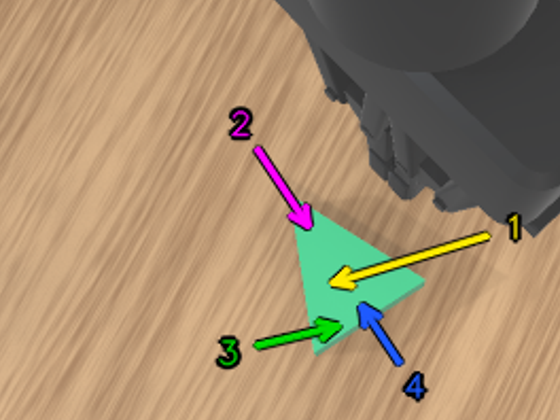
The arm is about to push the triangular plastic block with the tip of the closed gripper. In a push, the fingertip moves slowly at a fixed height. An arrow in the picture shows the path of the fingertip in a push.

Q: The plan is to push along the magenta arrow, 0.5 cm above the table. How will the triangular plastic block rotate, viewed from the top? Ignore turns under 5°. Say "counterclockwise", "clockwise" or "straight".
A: straight
